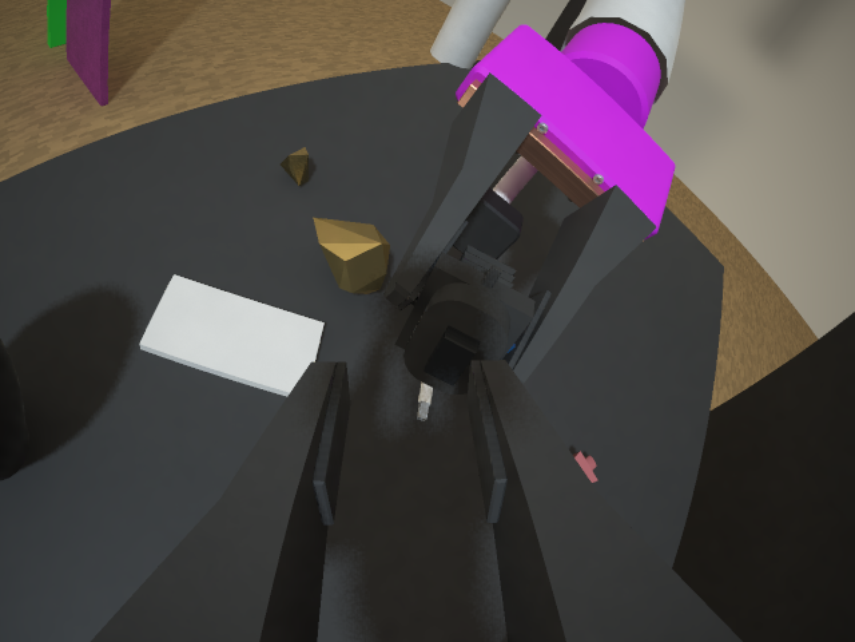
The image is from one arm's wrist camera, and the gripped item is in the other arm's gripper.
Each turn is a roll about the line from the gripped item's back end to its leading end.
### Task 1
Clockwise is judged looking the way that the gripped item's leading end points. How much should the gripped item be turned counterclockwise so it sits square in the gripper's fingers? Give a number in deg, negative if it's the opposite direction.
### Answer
+13.2
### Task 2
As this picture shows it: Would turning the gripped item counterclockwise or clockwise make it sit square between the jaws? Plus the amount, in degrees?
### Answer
13.2° clockwise
